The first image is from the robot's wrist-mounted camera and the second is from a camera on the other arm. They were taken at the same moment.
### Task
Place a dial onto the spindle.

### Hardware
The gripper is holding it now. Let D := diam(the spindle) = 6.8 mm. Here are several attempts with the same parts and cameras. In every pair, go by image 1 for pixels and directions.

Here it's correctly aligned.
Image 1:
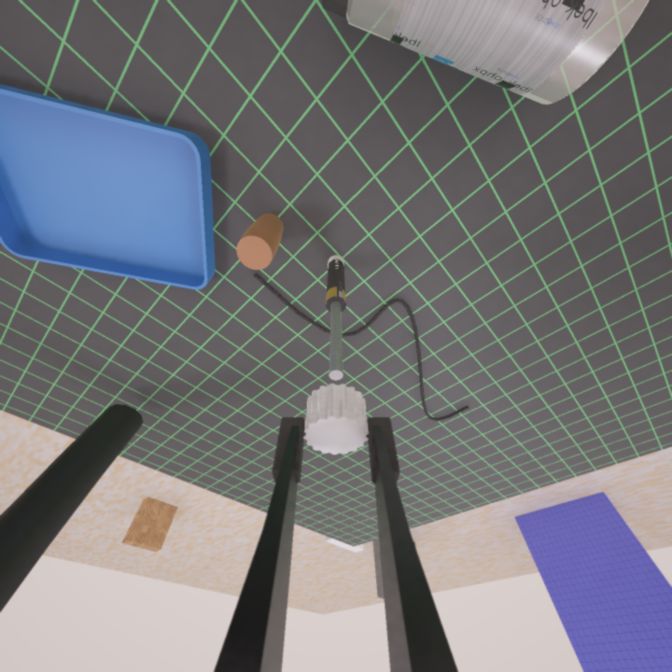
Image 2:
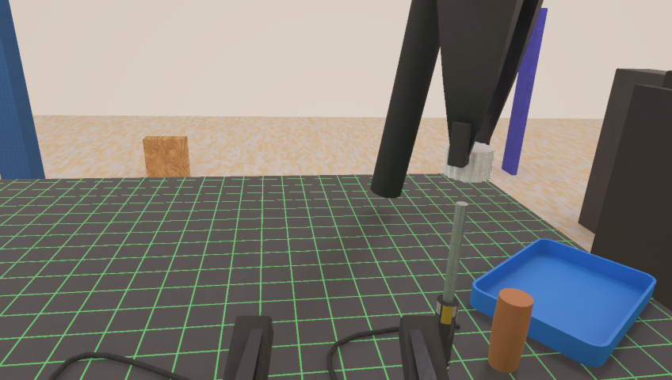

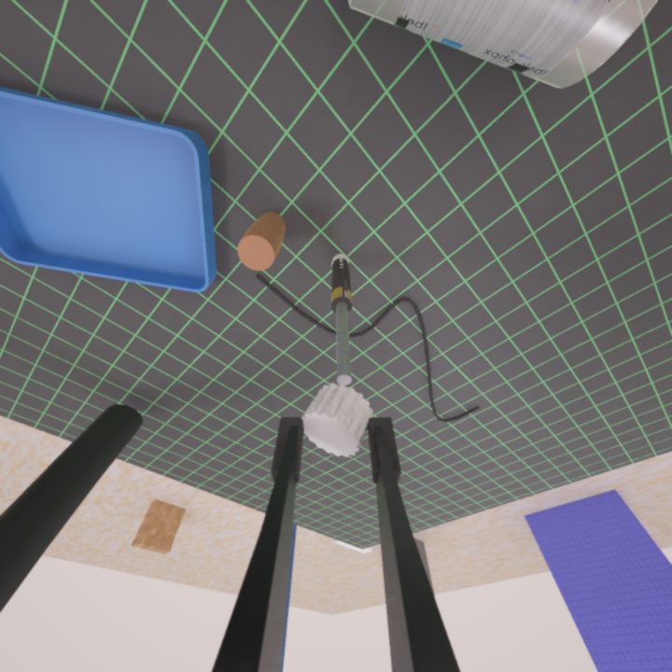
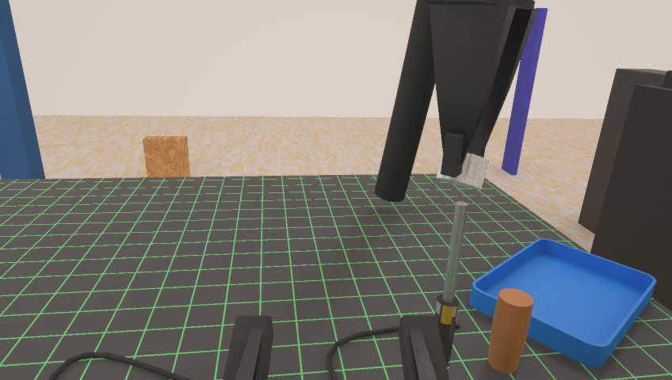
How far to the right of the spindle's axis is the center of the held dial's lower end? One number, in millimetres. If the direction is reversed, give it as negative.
0
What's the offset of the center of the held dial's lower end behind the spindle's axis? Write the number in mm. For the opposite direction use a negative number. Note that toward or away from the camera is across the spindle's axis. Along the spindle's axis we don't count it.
4

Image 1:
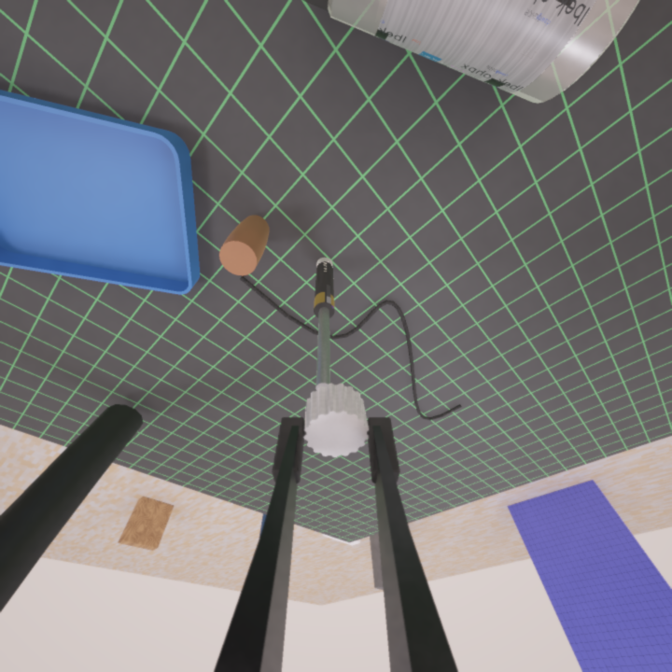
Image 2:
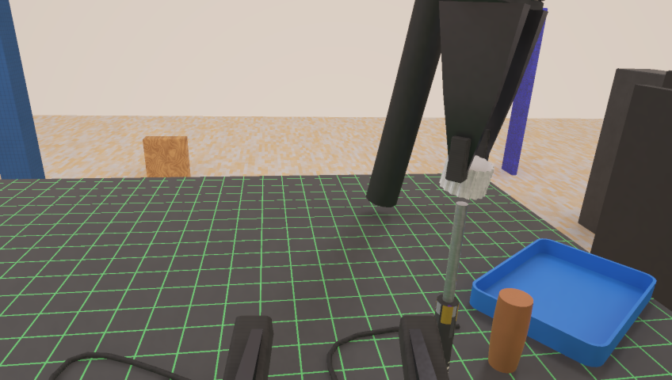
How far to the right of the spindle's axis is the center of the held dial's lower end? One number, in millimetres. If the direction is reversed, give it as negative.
5
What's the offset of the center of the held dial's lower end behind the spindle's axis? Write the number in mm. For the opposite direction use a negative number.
0

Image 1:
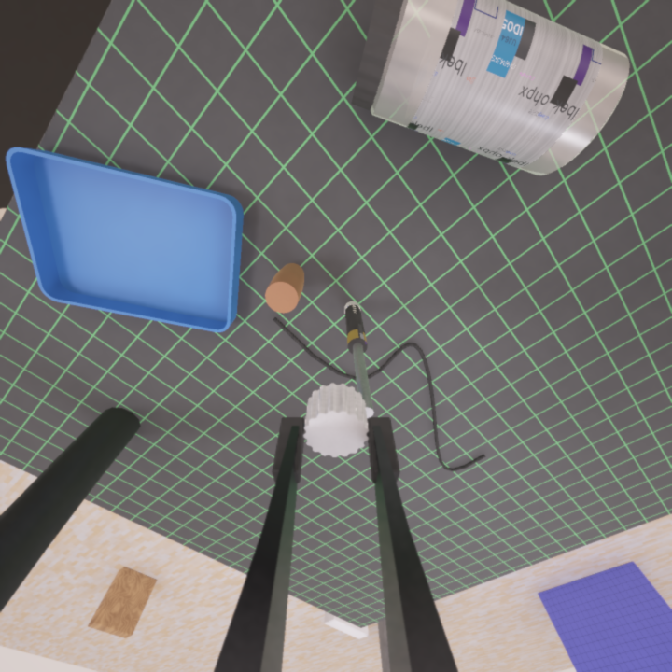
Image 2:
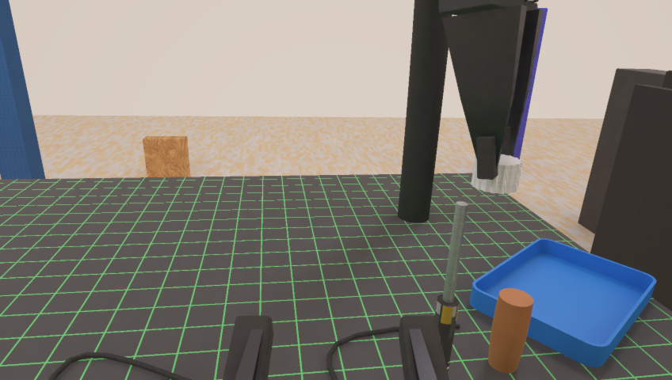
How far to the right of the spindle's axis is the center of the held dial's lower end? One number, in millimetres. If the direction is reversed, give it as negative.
-14
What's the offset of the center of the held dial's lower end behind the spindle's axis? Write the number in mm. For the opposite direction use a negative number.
-14
